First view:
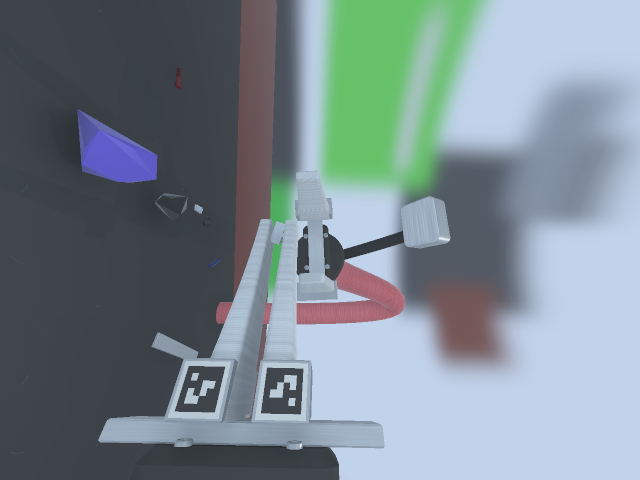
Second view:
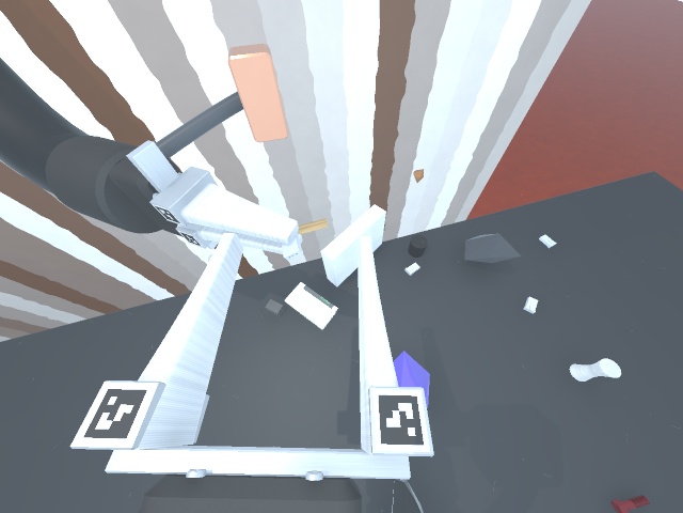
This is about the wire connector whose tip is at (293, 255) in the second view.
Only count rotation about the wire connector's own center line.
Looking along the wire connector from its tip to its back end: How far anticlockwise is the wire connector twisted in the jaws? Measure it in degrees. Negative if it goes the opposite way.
+18
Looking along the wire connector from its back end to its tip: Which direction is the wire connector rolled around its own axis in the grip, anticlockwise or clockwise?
clockwise
